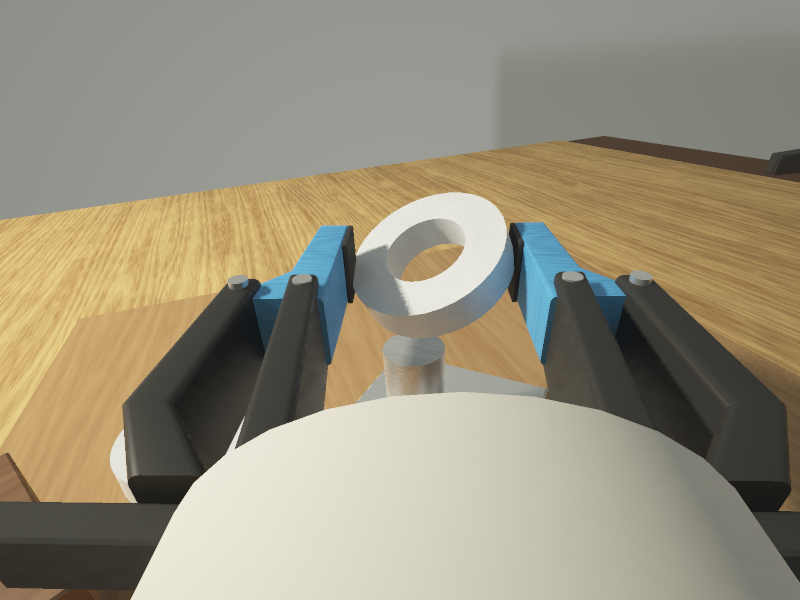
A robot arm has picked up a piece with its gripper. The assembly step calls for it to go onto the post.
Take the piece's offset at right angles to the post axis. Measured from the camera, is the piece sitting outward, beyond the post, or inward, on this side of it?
Outward
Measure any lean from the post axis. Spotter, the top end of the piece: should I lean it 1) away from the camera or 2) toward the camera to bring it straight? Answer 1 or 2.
1
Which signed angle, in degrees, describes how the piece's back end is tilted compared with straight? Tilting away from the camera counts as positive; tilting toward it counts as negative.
-21.8°
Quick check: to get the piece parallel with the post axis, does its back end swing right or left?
Right
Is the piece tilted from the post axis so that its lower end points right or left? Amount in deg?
Right, 19.0°
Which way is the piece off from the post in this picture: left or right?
right
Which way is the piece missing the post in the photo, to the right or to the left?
It's missing it to the right.
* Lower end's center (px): (437, 273)
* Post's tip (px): (413, 347)
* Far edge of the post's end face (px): (413, 331)
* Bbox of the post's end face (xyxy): [382, 331, 444, 366]
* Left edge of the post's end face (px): (382, 349)
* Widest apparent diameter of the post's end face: 62 px
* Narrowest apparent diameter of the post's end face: 35 px
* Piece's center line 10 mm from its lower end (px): (426, 252)
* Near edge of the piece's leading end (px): (452, 332)
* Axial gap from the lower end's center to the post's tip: 25 mm
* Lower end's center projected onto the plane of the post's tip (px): (438, 338)
